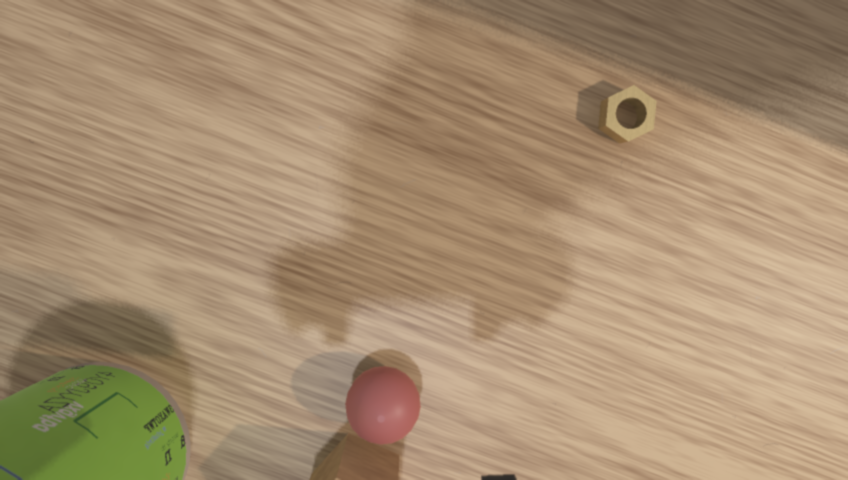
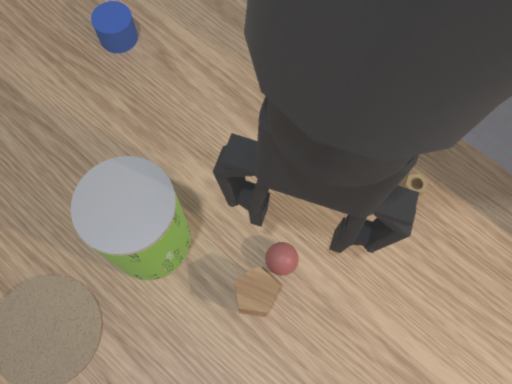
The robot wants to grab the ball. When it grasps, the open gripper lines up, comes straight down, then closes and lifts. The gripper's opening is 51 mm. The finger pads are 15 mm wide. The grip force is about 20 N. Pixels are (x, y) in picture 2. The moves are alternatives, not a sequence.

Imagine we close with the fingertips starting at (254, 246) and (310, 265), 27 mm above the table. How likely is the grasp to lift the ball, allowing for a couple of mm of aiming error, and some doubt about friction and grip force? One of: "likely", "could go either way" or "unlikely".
unlikely

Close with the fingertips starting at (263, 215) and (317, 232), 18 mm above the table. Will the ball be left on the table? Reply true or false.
true

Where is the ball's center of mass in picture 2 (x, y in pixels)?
(281, 258)
